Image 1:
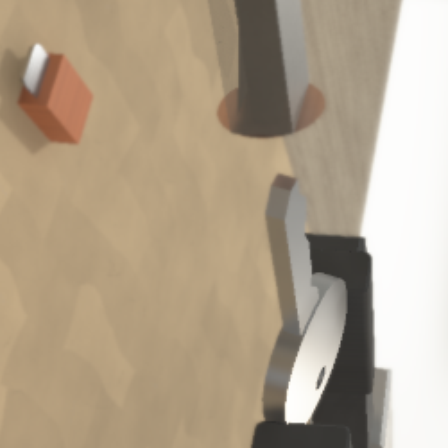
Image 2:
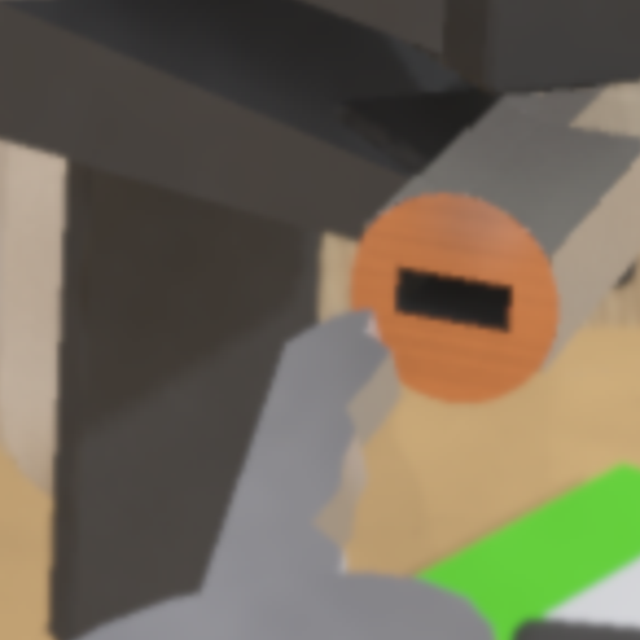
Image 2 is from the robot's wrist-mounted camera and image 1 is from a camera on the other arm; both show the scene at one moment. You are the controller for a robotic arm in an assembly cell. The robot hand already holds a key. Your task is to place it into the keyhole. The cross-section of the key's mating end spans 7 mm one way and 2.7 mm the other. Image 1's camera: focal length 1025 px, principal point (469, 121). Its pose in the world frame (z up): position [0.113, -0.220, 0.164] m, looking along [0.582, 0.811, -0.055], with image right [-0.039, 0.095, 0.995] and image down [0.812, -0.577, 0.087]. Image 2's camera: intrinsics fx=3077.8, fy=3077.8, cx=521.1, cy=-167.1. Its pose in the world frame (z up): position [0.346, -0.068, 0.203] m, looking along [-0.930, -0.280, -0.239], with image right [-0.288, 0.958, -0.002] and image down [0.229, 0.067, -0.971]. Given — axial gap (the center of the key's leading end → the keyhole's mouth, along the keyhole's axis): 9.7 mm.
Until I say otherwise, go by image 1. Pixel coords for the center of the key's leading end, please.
(284, 181)
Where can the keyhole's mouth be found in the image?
(271, 106)
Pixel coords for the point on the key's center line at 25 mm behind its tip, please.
(298, 291)
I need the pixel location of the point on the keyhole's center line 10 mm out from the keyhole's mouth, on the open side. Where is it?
(280, 171)
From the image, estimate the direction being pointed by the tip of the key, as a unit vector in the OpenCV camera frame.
[0.05, -0.67, -0.74]
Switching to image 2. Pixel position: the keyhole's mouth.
(453, 299)
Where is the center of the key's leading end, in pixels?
(359, 332)
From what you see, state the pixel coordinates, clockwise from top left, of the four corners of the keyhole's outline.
(397, 265), (513, 285), (510, 333), (394, 312)
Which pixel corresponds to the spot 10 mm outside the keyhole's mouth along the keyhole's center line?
(398, 358)
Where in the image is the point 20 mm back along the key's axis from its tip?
(309, 503)
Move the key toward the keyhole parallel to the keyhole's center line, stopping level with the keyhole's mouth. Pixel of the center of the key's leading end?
(415, 277)
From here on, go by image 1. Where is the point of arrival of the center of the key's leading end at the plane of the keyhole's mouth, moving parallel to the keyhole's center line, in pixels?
(275, 118)
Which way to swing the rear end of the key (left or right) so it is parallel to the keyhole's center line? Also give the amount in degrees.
0 degrees
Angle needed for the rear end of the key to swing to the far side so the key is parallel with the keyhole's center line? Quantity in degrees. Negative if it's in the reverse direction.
-13
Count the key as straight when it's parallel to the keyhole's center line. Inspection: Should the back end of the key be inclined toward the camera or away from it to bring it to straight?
The back end should be inclined 13° toward the camera.
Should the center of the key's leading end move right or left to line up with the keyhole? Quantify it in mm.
0.3 mm left
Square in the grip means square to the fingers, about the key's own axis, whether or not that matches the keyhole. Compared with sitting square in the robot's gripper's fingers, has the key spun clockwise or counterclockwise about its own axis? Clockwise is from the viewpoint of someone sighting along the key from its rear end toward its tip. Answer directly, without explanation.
counterclockwise
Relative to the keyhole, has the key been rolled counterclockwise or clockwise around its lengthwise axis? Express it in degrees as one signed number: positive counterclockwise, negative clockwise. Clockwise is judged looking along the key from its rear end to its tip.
+15
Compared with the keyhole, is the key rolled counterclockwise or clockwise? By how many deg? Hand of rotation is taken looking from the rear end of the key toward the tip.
15 degrees counterclockwise
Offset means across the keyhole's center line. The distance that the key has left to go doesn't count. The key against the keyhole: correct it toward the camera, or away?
away
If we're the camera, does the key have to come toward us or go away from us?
away from us
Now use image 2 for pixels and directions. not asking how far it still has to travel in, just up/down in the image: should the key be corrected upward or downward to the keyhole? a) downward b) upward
a
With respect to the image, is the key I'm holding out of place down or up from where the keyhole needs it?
up
